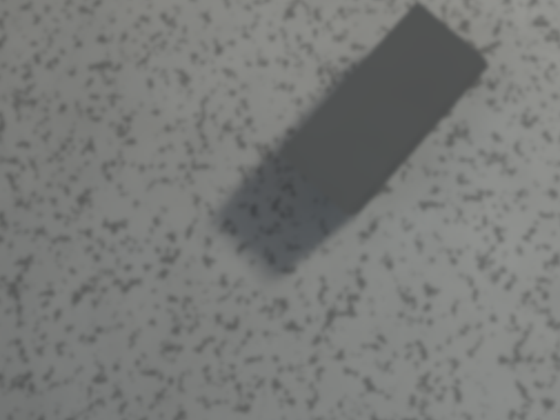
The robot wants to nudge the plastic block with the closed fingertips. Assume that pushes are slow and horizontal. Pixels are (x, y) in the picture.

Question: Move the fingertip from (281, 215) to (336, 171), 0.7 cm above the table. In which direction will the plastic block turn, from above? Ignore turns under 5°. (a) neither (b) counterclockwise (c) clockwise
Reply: a
